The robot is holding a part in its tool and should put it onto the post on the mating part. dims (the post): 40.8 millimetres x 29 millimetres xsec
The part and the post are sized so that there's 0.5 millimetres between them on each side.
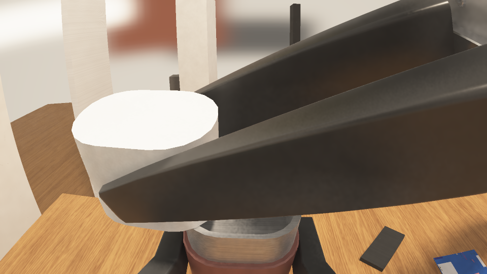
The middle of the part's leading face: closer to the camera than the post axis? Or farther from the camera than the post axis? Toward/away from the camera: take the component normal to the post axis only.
Farther
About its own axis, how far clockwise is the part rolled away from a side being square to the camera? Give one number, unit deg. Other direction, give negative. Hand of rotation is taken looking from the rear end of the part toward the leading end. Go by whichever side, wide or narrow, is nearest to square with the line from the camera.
27
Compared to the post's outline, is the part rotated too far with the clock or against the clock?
with
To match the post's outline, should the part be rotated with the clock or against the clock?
against
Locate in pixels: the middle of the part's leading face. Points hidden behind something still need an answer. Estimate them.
[159, 193]
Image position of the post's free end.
[242, 203]
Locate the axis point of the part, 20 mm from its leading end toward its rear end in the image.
[149, 149]
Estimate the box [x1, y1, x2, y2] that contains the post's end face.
[182, 174, 301, 238]
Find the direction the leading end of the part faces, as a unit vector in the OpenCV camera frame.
[-0.03, 0.82, 0.57]
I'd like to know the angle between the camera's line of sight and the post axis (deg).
41
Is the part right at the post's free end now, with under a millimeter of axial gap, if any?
Yes
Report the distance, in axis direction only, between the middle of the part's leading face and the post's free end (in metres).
0.0002
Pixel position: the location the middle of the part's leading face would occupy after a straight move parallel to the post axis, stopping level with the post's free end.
[159, 193]
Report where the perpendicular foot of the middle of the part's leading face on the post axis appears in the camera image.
[242, 203]
